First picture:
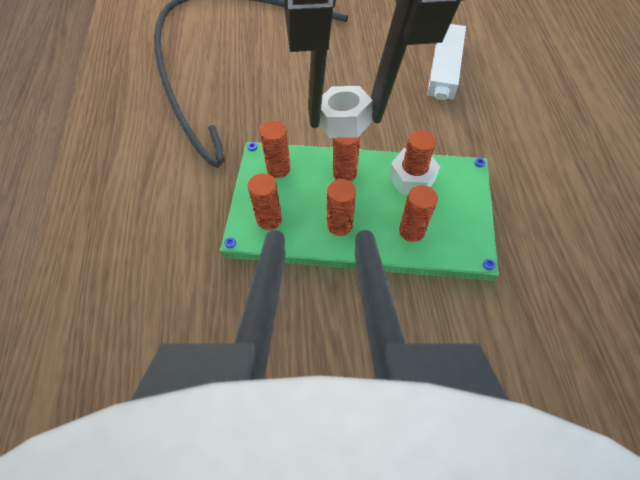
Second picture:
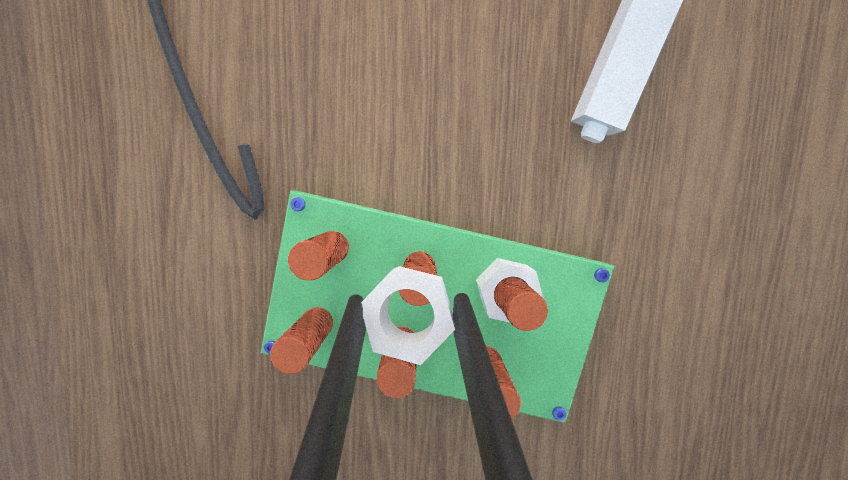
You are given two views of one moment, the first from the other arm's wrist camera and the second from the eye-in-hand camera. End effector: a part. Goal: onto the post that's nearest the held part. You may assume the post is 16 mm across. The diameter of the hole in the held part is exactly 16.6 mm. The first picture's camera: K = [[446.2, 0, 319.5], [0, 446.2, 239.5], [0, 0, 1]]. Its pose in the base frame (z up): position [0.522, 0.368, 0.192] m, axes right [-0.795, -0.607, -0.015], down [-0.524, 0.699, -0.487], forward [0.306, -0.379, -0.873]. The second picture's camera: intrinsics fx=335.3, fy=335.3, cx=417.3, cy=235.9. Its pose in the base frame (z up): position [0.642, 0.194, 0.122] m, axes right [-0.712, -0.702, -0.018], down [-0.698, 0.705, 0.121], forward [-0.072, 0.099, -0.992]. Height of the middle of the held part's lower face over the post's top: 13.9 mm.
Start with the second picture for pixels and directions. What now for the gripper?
Tilt the part's tail end 5 degrees to the right and 8 degrees further from the camera, pivoting on its leading end. Move the part 1.6 mm to the right and 3.8 mm nearer to the camera. Then guide it straight on.
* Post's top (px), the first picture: [346, 134]
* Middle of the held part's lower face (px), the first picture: [345, 122]
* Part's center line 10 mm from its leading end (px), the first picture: [344, 106]
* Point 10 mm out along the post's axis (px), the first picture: [347, 122]
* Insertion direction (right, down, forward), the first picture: [0.02, 0.49, 0.87]
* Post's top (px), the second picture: [418, 286]
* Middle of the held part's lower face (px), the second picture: [411, 308]
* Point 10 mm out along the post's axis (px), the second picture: [417, 294]
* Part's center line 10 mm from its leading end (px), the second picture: [408, 314]
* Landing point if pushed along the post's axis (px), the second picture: [413, 296]
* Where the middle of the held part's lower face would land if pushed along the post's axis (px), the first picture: [344, 139]
